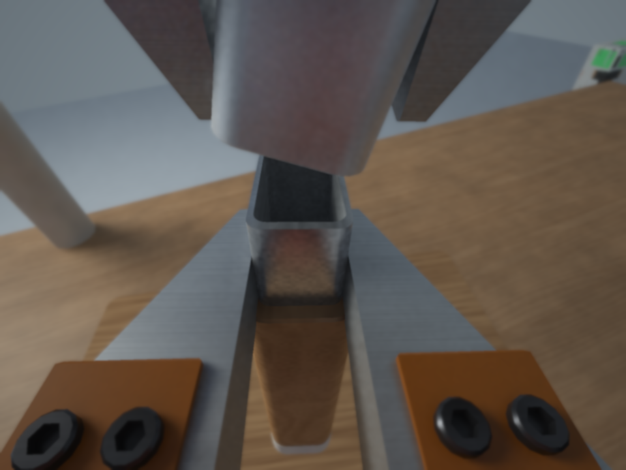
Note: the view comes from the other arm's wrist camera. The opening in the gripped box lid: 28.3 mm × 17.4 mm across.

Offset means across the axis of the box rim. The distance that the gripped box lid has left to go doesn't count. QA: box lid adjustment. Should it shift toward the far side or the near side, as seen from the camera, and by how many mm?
Near side, 2.8 mm

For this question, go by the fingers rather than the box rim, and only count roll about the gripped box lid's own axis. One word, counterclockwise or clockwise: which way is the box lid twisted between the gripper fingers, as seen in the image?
clockwise

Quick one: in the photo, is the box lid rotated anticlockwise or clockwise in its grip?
It's rotated clockwise in its grip.

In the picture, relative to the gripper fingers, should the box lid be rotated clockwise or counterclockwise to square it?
It should be rotated counterclockwise.

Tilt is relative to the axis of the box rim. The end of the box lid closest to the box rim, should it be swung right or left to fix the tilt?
It should be swung right.

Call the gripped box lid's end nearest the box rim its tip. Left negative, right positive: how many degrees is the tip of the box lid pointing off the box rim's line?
-13.5°

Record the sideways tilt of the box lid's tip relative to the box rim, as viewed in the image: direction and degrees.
Left, 13.5°

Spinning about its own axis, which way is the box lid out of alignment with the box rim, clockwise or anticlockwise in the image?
It's out clockwise.

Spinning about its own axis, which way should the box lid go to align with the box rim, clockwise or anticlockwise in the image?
It should go anticlockwise.
